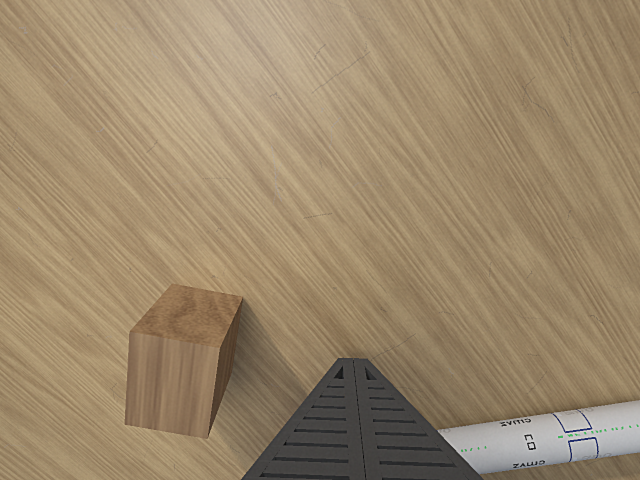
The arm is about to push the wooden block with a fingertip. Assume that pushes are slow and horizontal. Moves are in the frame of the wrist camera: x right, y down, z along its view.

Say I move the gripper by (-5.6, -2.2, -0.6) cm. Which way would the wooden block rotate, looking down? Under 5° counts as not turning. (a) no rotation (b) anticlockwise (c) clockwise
b
